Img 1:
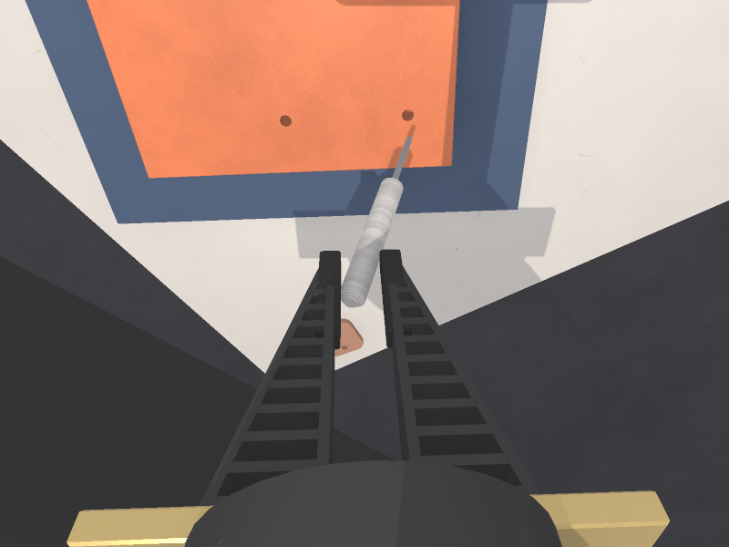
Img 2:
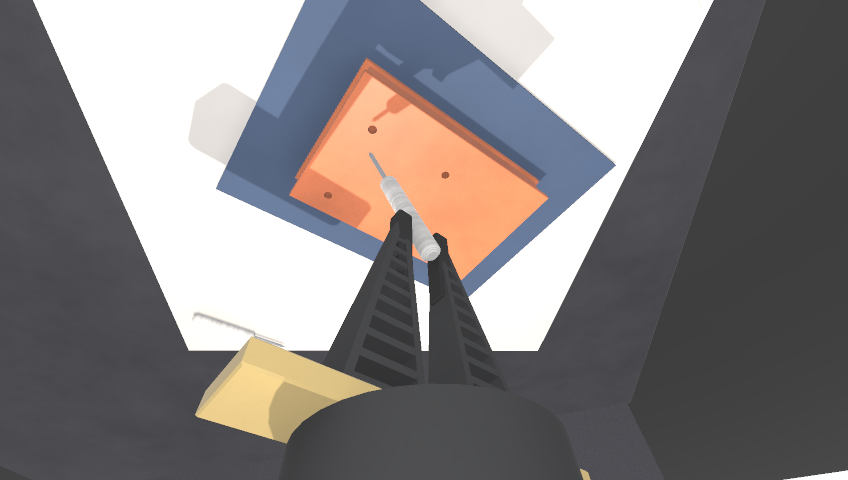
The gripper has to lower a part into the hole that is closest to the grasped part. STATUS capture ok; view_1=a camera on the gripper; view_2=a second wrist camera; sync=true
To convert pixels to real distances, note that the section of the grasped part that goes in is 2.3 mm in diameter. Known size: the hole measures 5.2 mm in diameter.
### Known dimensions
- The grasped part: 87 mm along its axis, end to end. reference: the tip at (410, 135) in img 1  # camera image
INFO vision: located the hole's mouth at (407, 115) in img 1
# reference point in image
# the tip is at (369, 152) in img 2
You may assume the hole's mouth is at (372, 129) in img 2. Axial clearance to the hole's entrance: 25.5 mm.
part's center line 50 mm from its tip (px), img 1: (380, 218)
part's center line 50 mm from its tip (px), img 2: (400, 203)
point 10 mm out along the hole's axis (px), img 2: (372, 137)
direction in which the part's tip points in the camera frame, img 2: [-0.37, -0.60, 0.71]
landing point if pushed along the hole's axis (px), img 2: (370, 131)
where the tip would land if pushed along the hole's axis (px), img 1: (408, 111)
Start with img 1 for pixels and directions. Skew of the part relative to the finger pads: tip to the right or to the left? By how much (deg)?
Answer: right, 17°
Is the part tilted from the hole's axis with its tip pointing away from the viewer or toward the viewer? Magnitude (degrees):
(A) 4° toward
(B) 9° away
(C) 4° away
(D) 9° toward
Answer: D
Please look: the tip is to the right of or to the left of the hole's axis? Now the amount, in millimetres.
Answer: 0 mm
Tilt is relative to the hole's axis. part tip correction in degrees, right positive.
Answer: -15
